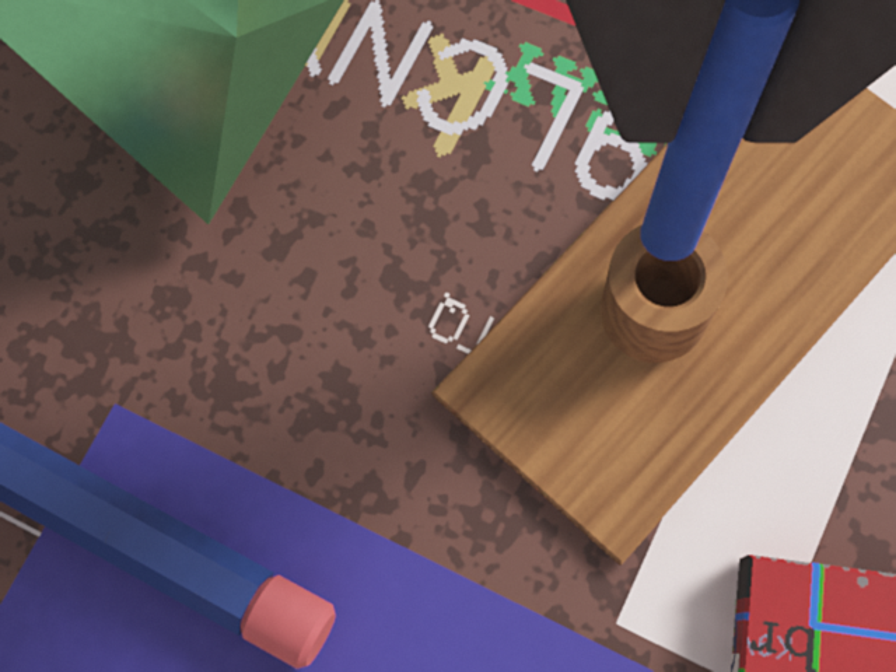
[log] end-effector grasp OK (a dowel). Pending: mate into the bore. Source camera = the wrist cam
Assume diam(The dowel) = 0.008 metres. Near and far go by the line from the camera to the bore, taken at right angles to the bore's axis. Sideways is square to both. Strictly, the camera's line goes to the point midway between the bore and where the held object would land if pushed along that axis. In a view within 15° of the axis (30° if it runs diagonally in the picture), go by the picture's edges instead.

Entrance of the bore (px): x=668, y=274
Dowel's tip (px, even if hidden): x=668, y=237
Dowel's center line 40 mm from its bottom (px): x=734, y=59
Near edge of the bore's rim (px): x=657, y=303
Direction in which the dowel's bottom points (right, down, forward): [0.00, 0.40, 0.92]
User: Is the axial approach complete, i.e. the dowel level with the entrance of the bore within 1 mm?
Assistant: Yes
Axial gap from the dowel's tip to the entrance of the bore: 0.6 mm
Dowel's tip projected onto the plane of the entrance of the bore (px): x=667, y=238
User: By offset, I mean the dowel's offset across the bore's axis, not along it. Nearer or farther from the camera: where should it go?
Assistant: nearer
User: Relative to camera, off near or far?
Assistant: Far
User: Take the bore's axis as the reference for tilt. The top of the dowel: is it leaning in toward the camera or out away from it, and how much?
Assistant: Out away from the camera, 8 degrees
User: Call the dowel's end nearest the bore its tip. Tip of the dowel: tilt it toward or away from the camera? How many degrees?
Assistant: Away, 8°
